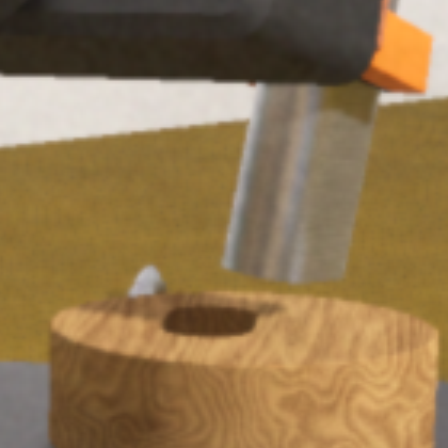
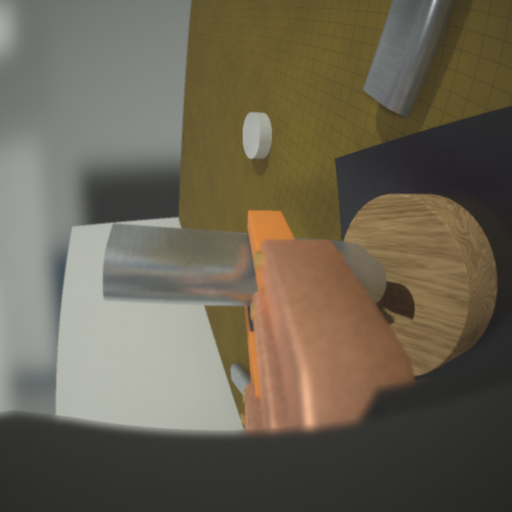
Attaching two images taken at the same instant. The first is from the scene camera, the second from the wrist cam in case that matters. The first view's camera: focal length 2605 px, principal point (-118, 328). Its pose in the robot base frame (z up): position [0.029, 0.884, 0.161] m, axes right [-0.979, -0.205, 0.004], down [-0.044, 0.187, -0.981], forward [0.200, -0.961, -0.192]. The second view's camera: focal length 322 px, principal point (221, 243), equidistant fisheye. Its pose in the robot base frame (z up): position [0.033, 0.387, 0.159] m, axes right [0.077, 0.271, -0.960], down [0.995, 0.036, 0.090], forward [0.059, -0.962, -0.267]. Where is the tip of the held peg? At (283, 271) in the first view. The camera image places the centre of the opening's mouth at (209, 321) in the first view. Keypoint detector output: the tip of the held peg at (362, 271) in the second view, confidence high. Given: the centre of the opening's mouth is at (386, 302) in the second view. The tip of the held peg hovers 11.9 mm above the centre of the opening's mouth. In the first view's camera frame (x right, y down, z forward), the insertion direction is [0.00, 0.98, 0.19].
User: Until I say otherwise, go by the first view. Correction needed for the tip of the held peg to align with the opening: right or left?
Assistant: left
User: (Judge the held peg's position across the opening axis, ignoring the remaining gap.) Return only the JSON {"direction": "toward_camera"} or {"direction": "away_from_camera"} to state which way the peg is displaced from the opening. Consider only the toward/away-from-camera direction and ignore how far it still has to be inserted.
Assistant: {"direction": "away_from_camera"}
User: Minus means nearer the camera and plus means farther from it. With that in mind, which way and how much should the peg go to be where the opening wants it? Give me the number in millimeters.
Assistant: -4.2 mm
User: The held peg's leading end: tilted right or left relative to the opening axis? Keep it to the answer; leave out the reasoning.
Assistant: left
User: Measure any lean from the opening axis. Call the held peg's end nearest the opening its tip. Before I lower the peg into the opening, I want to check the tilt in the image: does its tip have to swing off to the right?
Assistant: Yes
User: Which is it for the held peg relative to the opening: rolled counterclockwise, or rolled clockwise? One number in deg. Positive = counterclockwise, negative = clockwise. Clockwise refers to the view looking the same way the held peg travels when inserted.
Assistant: -24.9
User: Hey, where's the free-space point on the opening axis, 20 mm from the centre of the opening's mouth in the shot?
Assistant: (211, 238)
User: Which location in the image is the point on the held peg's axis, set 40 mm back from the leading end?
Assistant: (315, 106)
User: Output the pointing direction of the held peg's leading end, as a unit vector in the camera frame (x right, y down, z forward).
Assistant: [-0.16, 0.97, 0.19]
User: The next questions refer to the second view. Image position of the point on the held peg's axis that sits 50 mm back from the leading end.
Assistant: (269, 268)
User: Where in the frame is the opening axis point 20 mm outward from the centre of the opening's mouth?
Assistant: (356, 310)
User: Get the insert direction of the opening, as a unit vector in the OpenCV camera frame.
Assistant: [0.96, -0.09, 0.27]
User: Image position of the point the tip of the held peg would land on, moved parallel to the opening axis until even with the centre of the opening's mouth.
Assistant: (379, 268)
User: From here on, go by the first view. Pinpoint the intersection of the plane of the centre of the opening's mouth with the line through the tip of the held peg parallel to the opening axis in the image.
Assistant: (281, 320)
